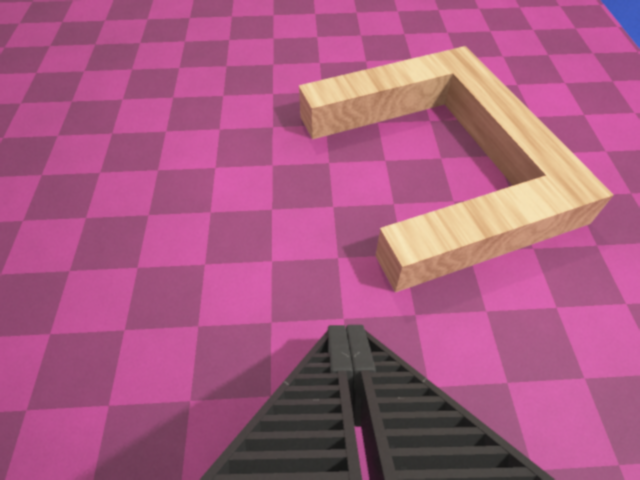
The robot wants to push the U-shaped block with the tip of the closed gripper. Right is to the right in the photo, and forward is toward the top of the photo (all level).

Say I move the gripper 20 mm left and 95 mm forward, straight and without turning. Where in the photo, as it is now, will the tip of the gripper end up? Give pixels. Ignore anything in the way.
(296, 159)

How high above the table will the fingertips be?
14 mm

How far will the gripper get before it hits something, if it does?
All the way

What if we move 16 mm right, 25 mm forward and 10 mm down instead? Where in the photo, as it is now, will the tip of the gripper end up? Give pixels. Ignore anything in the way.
(381, 298)

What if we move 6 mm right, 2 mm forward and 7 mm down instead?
(361, 349)

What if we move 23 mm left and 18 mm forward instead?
(282, 304)

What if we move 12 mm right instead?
(380, 349)
